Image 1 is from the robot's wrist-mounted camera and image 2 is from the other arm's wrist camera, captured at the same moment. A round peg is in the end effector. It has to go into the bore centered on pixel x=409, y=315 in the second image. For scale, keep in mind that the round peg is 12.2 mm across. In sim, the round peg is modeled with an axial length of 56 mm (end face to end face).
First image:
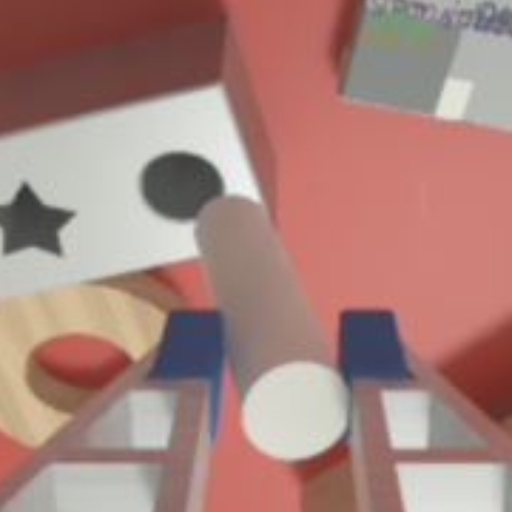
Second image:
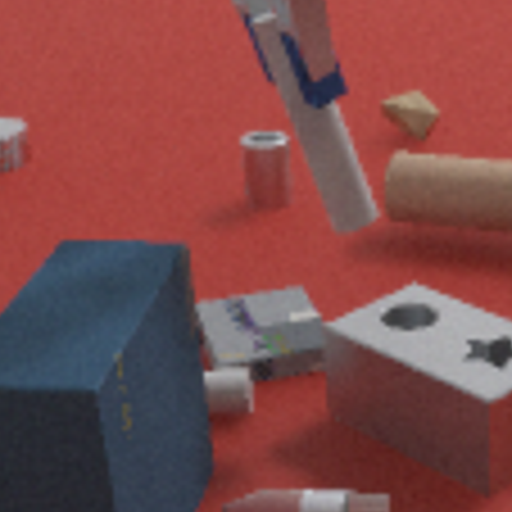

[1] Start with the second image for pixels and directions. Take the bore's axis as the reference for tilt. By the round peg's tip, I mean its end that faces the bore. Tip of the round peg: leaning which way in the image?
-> Right

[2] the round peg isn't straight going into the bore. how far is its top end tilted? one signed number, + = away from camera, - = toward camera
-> +2°

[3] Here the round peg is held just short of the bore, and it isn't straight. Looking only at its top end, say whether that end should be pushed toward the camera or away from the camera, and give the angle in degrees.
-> Toward the camera, 2°

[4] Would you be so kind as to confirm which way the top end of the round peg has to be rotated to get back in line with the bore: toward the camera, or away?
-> Toward

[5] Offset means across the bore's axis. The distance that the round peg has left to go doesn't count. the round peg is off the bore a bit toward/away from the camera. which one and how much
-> away, 4.9 mm

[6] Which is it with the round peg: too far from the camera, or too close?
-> Too far from the camera, 4.9 mm.

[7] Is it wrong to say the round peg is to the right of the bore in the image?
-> Yes

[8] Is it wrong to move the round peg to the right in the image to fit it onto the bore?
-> No

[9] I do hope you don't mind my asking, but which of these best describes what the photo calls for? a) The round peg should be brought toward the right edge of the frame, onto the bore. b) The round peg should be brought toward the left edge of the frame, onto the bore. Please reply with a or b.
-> a
